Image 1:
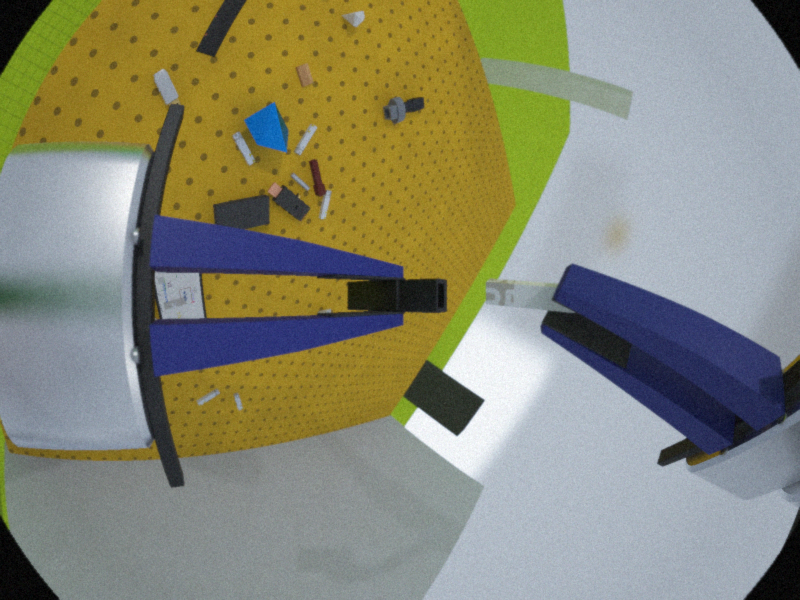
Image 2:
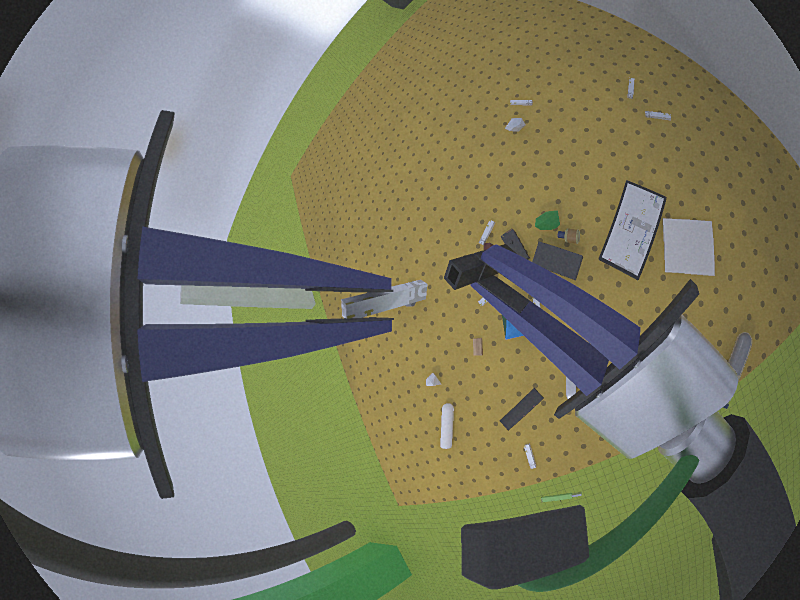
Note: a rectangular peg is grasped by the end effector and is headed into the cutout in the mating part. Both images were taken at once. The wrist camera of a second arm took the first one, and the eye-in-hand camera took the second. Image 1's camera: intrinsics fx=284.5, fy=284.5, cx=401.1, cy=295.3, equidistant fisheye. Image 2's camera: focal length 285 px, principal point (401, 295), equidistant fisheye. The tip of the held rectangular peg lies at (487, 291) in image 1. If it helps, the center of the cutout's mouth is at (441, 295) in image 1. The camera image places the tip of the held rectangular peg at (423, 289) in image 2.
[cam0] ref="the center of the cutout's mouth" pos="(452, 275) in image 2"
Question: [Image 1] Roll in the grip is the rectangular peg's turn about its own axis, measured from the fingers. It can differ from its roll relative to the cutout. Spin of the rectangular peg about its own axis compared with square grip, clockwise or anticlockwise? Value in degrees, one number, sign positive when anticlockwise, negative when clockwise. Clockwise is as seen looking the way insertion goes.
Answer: -29

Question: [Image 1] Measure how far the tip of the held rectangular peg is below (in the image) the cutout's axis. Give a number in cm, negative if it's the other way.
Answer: -0.2

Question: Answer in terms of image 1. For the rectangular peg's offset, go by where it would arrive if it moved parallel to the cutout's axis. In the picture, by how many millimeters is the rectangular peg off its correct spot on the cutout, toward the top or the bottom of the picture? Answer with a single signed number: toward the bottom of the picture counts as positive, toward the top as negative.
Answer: -2 mm

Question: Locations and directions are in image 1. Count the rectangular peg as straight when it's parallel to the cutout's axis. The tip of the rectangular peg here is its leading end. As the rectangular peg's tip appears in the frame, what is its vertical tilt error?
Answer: Tip tilted up

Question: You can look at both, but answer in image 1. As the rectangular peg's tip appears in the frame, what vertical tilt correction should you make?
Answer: Tip tilted down

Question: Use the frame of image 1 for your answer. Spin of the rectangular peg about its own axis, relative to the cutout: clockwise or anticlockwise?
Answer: Anticlockwise

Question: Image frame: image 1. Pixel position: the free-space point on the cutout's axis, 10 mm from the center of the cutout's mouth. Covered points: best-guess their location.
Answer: (463, 295)

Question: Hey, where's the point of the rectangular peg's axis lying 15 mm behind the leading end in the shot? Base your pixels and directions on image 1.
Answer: (524, 294)

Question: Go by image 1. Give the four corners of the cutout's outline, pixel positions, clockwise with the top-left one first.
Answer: (438, 283), (445, 284), (445, 307), (438, 307)

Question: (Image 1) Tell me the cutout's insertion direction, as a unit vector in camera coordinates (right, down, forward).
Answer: [-0.85, 0.00, 0.53]

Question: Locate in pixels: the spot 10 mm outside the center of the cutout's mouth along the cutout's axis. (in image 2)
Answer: (438, 279)

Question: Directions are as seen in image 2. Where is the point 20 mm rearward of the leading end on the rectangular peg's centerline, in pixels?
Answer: (391, 298)

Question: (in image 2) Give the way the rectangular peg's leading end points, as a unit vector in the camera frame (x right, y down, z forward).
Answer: [0.84, -0.23, 0.49]

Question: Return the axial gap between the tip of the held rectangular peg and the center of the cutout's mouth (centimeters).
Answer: 2.1

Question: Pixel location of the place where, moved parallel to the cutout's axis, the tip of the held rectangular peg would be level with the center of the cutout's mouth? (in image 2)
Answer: (452, 279)

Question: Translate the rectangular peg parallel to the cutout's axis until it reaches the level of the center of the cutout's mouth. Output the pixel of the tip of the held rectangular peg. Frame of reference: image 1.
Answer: (440, 291)
